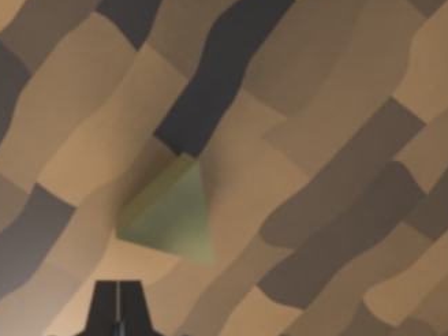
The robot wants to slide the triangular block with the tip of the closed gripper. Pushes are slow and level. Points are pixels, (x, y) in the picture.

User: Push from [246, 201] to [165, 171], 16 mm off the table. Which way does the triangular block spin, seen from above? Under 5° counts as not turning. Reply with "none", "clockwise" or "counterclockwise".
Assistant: counterclockwise
